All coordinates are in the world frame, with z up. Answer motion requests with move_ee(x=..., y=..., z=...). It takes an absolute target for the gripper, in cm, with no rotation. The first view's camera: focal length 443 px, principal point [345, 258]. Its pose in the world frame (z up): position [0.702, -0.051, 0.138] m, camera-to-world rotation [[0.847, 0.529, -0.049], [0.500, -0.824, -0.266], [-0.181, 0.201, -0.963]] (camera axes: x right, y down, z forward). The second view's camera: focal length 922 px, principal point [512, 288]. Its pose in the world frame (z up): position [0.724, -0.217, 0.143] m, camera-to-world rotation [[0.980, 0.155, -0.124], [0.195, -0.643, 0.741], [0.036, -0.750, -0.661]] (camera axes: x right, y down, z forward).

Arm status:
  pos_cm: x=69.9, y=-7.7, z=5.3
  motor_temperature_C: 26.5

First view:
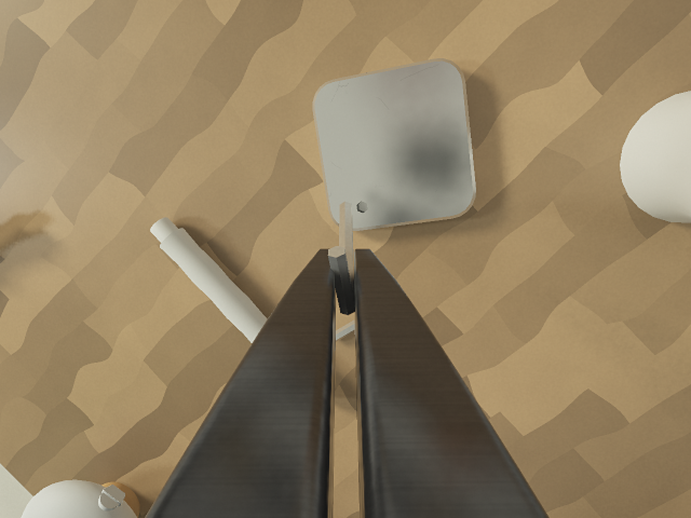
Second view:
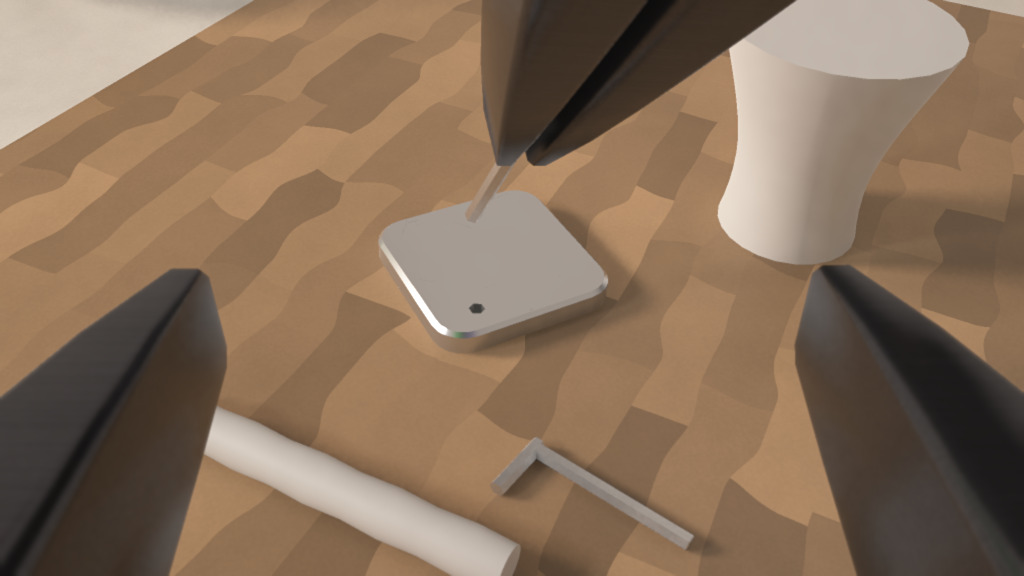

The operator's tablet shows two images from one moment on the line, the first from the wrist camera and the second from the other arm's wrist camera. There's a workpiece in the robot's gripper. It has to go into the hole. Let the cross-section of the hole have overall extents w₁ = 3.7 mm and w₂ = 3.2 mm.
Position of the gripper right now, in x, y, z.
x=69.9, y=-7.7, z=5.3
